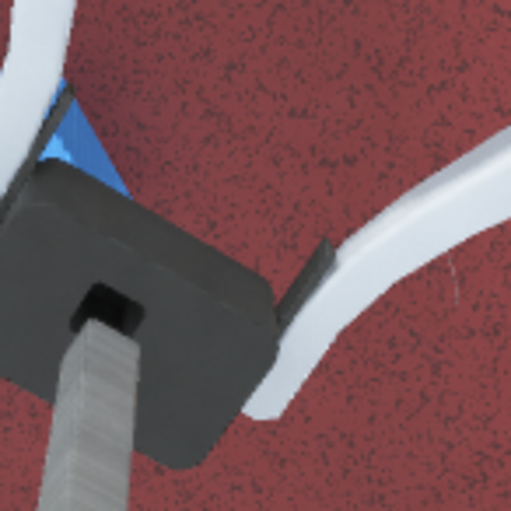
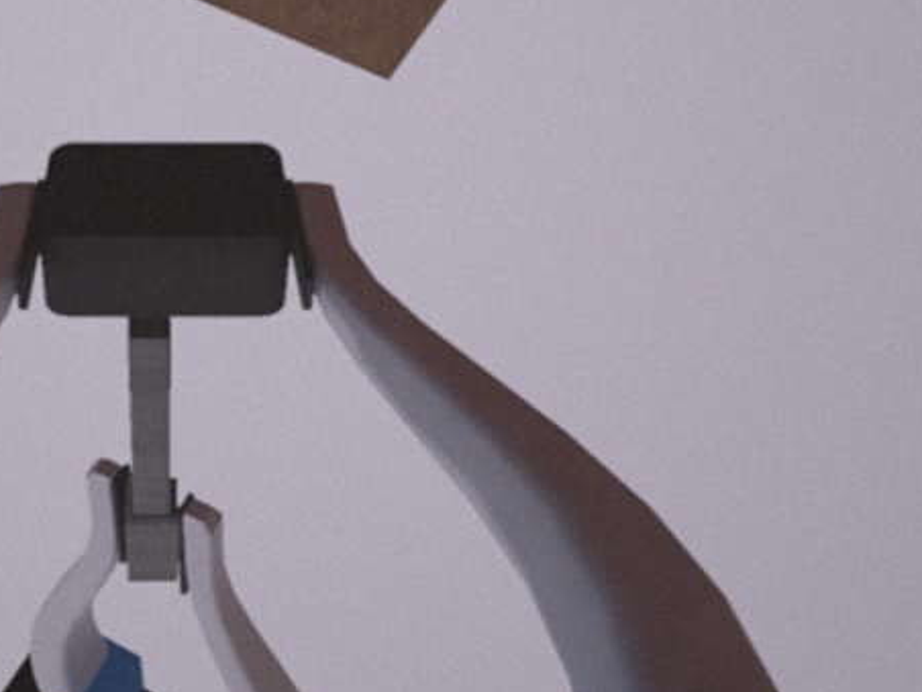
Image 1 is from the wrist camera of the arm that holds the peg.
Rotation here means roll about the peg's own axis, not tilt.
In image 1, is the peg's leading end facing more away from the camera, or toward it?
Away
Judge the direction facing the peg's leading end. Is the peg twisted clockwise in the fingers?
No
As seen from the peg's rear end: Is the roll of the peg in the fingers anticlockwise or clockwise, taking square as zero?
Clockwise
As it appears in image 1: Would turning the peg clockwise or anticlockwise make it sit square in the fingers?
Anticlockwise
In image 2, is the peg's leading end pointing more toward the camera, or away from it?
Toward
